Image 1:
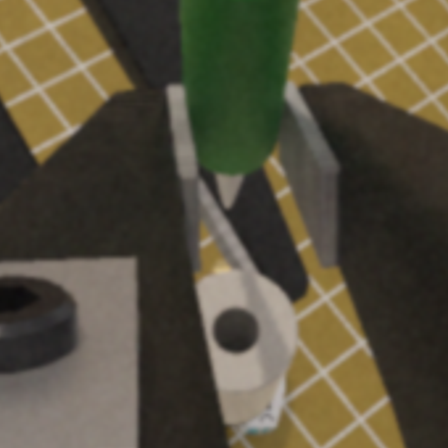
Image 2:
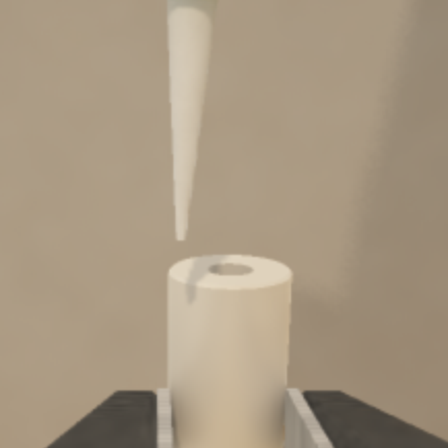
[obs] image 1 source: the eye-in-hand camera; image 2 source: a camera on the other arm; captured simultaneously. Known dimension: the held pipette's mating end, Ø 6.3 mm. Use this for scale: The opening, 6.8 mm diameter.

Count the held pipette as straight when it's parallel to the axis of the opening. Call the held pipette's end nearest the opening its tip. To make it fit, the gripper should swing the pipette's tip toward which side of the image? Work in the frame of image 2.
Right

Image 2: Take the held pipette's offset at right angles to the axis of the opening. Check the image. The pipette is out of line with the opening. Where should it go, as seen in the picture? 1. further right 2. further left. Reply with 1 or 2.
1

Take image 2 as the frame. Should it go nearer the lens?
No

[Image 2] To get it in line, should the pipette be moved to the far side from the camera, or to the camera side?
To the far side from the camera, 15.1 mm.

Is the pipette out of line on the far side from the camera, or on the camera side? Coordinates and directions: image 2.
On the camera side, 15.1 mm.
